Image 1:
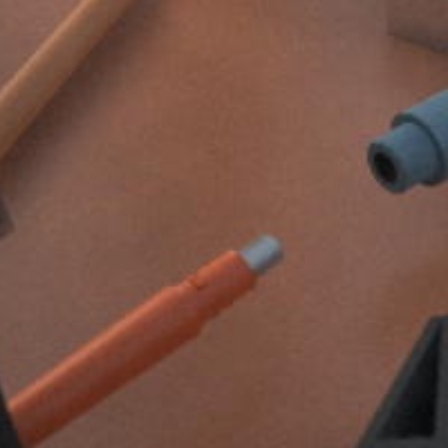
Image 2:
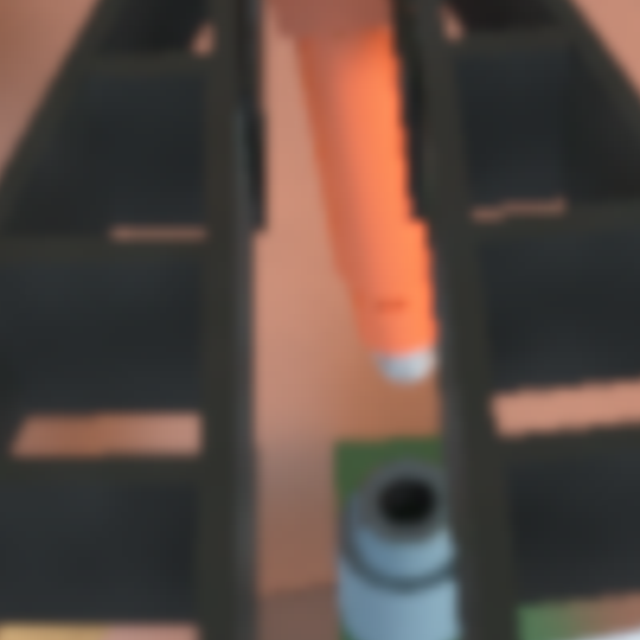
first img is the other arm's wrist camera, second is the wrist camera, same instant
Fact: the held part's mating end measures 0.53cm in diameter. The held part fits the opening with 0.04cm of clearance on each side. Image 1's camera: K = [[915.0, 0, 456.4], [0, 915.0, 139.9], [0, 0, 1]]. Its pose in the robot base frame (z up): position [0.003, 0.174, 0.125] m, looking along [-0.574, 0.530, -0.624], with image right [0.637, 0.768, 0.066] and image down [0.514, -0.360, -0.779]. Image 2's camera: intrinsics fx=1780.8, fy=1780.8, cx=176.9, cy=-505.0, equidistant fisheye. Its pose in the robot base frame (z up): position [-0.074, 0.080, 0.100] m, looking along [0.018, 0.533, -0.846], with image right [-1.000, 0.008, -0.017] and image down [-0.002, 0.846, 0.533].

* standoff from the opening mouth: 24 mm
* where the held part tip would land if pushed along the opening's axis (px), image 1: (384, 183)
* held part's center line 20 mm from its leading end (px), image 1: (168, 320)
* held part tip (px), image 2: (406, 357)
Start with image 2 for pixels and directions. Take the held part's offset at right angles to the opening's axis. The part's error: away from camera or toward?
Away from the camera.
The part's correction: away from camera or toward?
Toward the camera.
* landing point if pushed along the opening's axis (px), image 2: (405, 470)
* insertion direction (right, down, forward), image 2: [0.09, 0.84, 0.53]
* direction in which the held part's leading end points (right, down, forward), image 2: [0.19, 0.84, 0.50]
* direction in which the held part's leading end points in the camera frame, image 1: [0.64, -0.46, 0.61]
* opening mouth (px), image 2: (407, 502)
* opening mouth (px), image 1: (385, 168)
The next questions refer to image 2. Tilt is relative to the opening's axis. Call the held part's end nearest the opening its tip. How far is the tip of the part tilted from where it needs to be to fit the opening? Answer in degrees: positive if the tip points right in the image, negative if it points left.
+6°
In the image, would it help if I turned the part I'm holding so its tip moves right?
No
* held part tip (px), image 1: (272, 247)
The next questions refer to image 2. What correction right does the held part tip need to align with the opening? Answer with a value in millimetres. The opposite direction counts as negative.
0
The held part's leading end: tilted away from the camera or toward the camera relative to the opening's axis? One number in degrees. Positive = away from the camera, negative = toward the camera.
-1
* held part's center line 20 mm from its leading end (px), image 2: (381, 236)
